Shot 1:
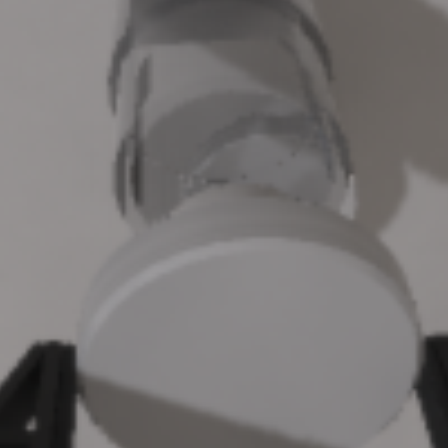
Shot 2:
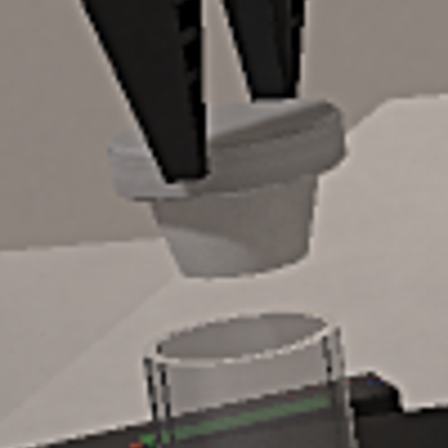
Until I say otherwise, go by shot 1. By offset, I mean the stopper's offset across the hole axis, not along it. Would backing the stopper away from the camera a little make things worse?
Yes
